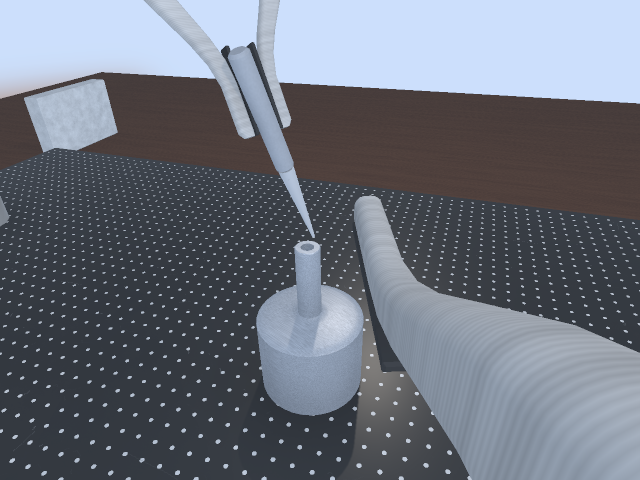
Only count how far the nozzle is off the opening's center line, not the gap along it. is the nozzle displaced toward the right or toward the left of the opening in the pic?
toward the right
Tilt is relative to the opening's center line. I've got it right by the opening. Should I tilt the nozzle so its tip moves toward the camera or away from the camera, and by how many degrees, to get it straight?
Tip toward the camera, 16°
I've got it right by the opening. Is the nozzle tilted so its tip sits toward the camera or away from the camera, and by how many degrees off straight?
Tip away from the camera, 16°
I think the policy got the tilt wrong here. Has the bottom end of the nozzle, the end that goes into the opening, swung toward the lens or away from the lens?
away
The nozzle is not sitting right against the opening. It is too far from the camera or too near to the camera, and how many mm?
Too near to the camera, by 17 mm.
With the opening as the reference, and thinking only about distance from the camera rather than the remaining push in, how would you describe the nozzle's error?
Closer to the camera than the target
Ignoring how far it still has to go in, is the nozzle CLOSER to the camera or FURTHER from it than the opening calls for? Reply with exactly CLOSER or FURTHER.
CLOSER
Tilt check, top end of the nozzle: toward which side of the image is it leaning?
Left
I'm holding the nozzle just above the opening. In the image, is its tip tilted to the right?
Yes
